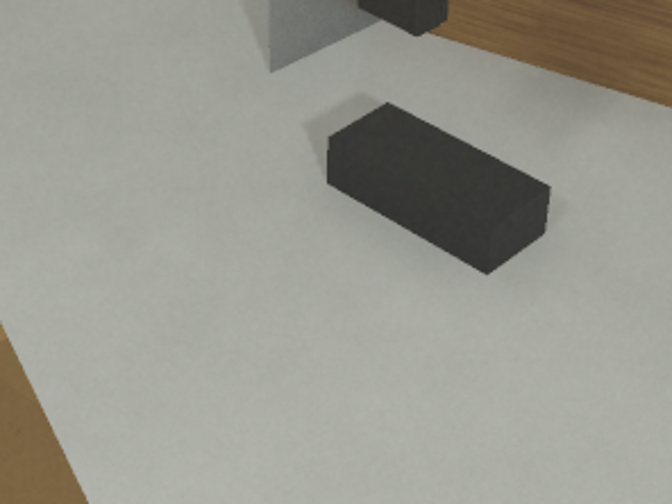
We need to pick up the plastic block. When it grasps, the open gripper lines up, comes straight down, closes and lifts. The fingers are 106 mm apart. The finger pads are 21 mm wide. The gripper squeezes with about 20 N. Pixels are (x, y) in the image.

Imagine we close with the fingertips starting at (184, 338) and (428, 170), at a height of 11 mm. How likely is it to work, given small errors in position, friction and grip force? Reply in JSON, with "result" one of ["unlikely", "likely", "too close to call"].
{"result": "unlikely"}
